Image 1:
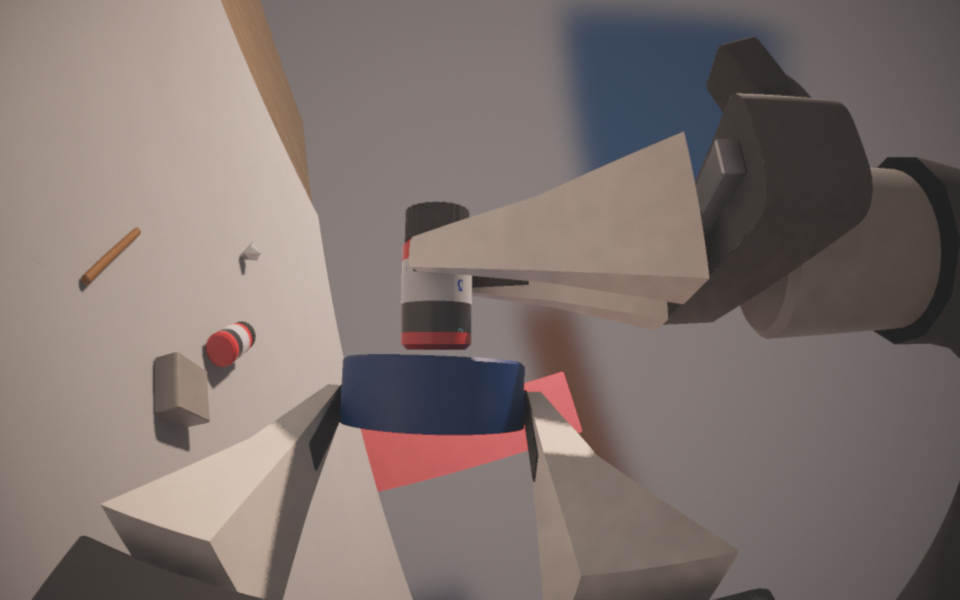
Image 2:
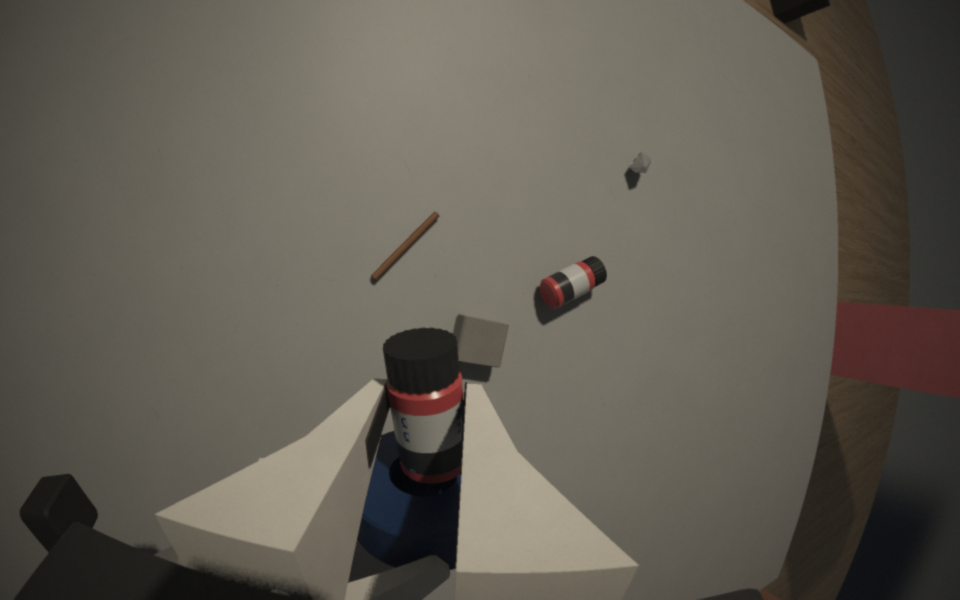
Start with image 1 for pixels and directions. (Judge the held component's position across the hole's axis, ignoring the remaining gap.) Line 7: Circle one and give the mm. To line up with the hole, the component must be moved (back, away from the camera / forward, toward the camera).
Forward, toward the camera, 4.3 mm
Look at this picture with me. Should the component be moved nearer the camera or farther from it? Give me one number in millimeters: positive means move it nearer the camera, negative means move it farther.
+4.3 mm
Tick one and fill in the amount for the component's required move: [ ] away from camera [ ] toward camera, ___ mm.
Toward camera, 4.3 mm
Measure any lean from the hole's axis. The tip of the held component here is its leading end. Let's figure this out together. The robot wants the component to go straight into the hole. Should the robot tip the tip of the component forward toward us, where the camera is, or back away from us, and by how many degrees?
Forward toward us, 5 degrees.
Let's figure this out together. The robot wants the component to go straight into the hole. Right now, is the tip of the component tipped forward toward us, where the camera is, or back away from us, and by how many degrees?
Back away from us, 5 degrees.
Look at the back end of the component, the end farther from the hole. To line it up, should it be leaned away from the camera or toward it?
Away
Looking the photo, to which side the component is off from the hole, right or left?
Right
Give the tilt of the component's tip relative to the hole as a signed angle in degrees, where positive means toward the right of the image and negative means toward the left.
+2°
